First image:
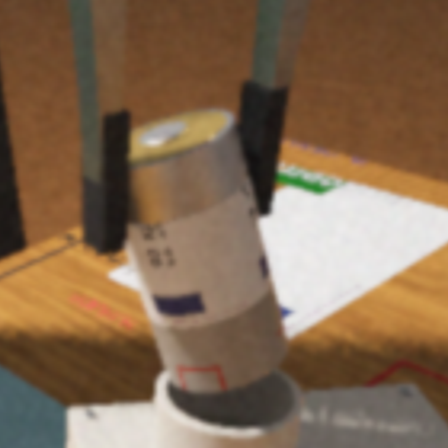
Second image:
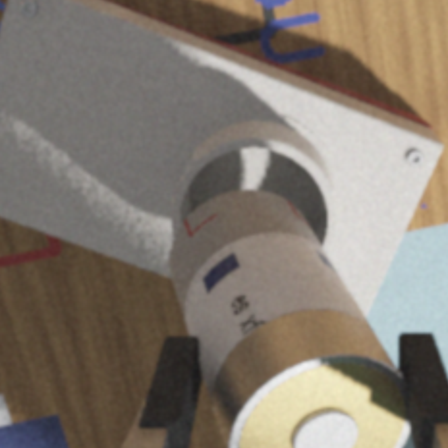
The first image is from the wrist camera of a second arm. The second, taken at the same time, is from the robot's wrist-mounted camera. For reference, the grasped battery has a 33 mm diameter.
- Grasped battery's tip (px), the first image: [227, 357]
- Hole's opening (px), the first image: [230, 391]
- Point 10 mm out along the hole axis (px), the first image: [234, 359]
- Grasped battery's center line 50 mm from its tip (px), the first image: [176, 182]
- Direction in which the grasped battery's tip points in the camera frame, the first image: [0.31, 0.79, 0.53]
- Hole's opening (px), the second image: [254, 220]
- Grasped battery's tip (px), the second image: [241, 254]
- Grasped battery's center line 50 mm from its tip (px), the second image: [305, 393]
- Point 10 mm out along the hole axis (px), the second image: [252, 234]
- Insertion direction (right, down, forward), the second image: [0.01, -0.32, 0.95]
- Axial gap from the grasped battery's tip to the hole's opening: 7 mm
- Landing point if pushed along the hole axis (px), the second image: [242, 244]
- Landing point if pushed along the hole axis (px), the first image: [225, 378]

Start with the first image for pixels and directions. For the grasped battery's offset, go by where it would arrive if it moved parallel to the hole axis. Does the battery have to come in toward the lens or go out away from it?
in

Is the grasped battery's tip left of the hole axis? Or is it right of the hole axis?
Left

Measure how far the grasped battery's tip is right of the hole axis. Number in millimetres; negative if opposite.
-2

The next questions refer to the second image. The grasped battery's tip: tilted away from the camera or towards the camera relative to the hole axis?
Towards
